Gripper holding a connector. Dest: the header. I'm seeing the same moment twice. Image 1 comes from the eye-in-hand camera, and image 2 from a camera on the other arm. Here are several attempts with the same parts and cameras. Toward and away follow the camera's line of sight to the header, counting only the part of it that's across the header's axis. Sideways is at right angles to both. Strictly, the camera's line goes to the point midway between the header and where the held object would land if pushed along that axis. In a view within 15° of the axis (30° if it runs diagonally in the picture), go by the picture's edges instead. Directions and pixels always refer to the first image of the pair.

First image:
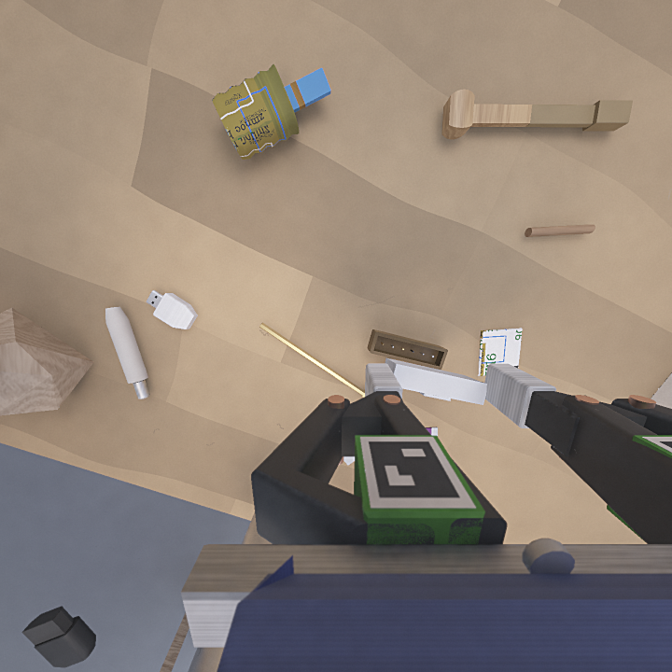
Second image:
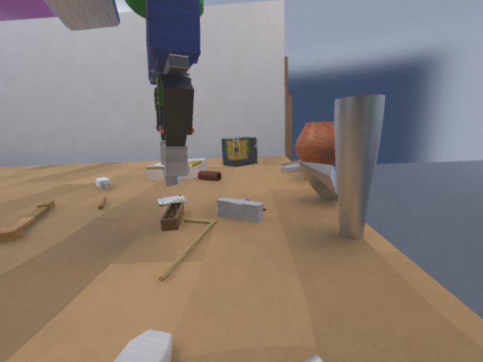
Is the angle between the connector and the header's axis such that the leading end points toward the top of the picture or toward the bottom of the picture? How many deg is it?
6° down
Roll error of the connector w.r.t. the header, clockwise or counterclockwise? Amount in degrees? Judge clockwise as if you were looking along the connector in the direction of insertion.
1° counterclockwise
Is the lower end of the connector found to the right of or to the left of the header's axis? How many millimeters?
1.7 mm left
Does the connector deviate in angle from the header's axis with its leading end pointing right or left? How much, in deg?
4° left
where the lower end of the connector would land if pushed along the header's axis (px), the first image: (405, 360)
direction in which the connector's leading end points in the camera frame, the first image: [-0.11, -0.09, 0.99]

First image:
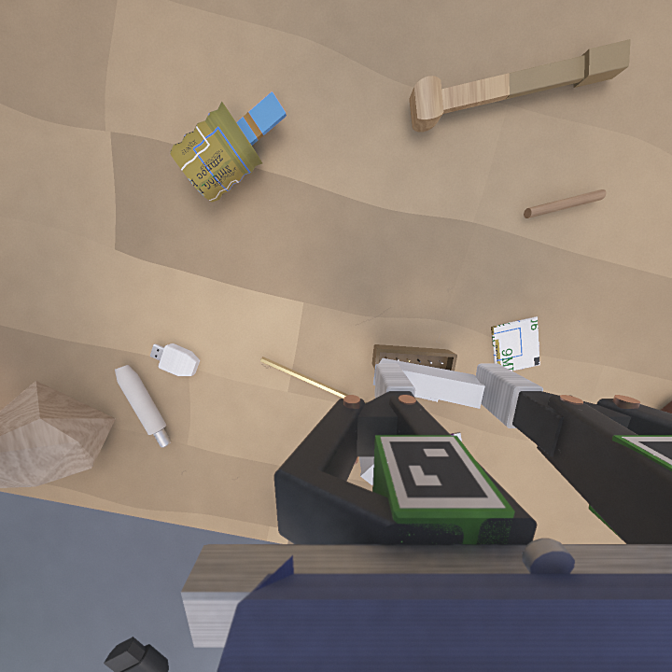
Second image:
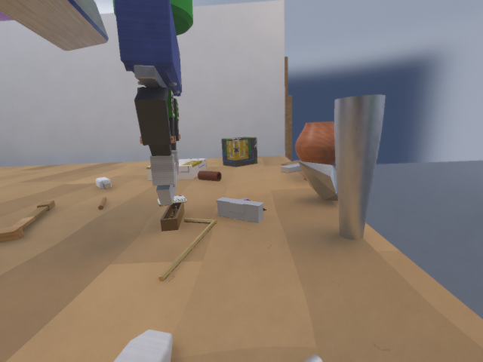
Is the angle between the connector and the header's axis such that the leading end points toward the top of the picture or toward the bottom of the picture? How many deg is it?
3° down
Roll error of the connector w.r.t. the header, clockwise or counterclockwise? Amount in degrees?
1° clockwise
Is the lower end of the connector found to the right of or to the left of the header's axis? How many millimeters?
2.2 mm left
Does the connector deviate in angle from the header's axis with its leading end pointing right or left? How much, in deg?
20° right
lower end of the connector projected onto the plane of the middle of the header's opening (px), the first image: (411, 362)
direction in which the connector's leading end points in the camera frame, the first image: [0.34, -0.15, 0.93]

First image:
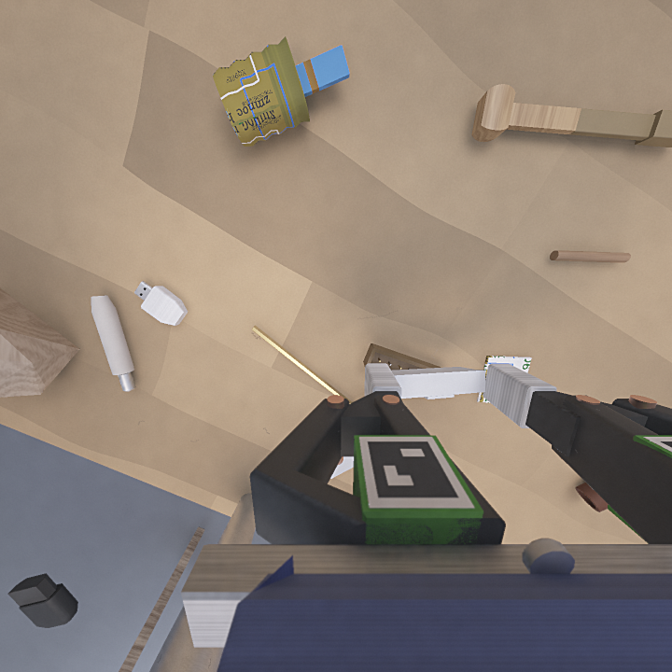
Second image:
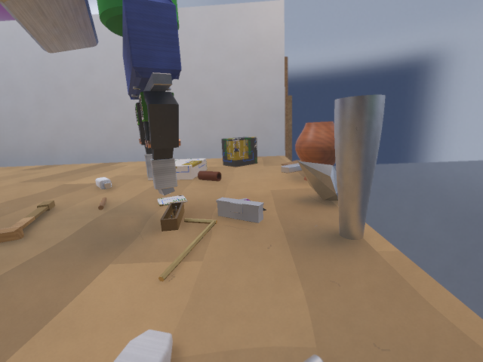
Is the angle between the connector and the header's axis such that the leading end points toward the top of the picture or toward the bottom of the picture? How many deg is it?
14° down
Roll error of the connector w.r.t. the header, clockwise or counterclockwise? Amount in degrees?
20° counterclockwise
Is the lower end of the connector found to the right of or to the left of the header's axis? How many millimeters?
1.9 mm right
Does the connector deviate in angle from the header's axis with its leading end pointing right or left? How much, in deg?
11° left
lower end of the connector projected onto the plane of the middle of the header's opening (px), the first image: (411, 365)
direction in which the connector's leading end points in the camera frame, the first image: [-0.18, 0.00, 0.98]

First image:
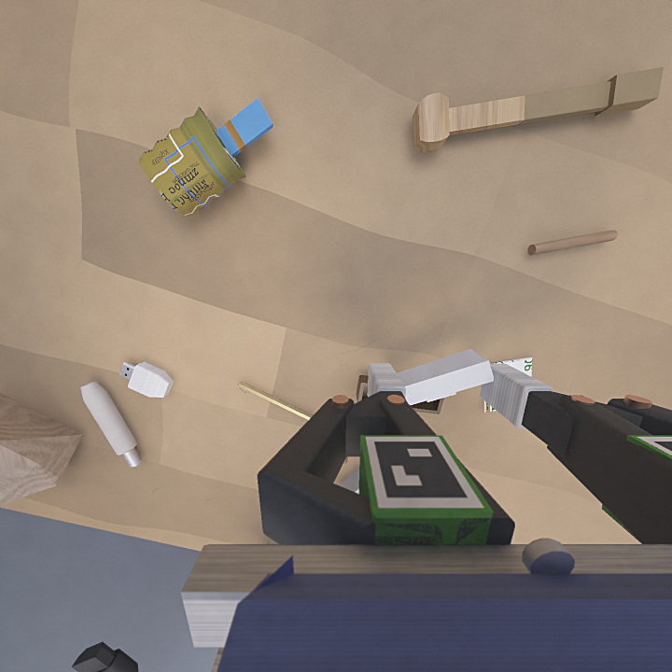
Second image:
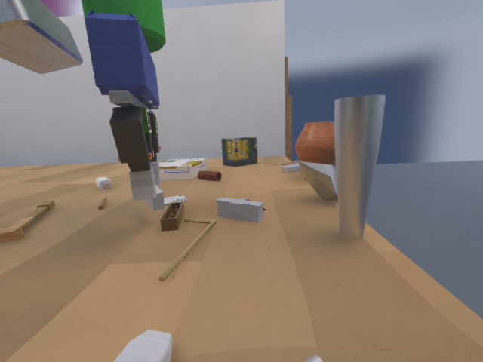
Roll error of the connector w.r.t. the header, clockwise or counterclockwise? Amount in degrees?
31° counterclockwise
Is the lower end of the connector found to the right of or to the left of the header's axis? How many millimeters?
18.2 mm right
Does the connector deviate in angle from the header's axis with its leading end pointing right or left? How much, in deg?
7° right
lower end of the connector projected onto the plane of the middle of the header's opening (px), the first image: (423, 365)
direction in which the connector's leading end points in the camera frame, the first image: [0.12, -0.29, 0.95]

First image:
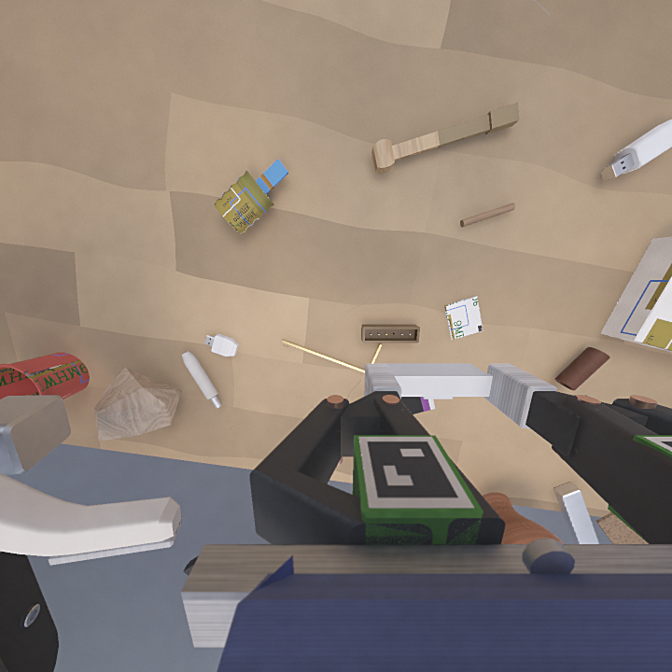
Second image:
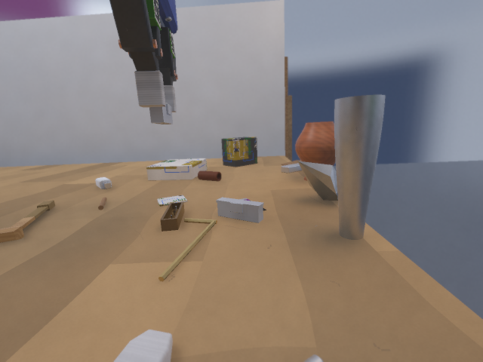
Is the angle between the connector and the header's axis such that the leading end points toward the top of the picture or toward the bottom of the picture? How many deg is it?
0°
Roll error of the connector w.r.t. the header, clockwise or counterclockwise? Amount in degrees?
0°
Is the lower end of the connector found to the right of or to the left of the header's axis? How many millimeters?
0.0 mm
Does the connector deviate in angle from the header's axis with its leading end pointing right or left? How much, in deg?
0°
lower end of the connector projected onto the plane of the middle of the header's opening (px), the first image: (391, 334)
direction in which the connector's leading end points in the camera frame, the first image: [0.00, -0.25, 0.97]
